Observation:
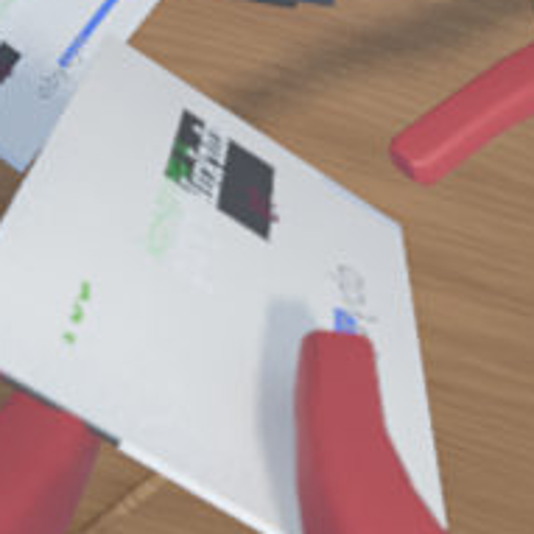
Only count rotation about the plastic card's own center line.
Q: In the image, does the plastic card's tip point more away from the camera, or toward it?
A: away
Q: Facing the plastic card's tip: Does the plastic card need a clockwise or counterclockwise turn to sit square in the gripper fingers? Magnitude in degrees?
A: clockwise, 28 degrees
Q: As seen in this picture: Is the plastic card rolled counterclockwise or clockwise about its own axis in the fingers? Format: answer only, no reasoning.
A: clockwise
